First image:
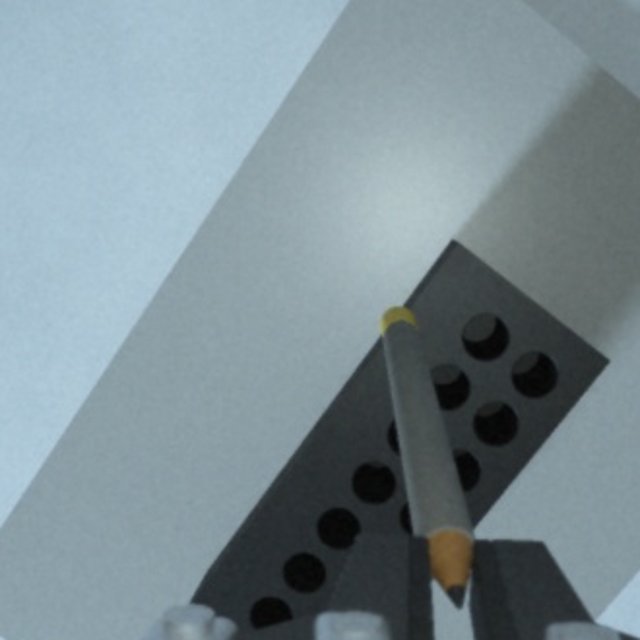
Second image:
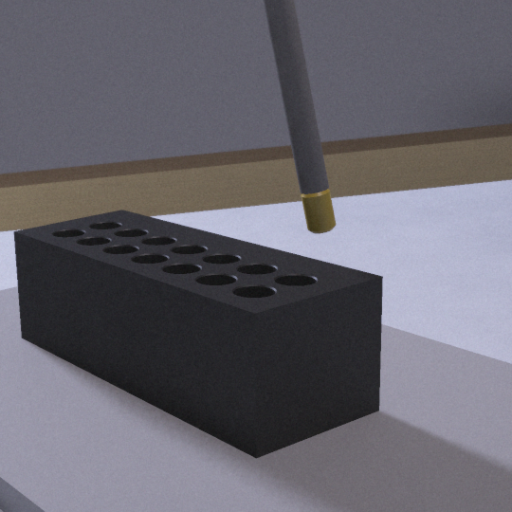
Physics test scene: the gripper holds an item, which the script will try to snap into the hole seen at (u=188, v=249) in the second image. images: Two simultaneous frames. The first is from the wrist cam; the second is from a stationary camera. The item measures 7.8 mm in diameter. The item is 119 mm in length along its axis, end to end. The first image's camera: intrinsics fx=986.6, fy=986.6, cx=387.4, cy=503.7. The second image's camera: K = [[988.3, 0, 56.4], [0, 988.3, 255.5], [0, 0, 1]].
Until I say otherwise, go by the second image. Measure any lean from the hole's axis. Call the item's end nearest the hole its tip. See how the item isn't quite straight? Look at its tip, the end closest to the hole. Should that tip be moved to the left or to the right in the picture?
Left

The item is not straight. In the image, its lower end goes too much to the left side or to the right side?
right

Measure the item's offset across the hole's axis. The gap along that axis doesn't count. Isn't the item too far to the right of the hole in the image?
Yes

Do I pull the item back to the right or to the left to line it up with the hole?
left

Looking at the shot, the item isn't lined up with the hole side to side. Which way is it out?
Right

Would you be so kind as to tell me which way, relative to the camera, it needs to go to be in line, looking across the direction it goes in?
Away from the camera

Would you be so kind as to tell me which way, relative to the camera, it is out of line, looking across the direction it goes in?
Toward the camera

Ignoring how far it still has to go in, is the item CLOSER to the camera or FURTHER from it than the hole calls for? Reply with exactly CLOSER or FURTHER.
CLOSER

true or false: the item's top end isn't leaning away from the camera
true

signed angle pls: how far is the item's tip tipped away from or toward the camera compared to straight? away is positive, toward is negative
+2°
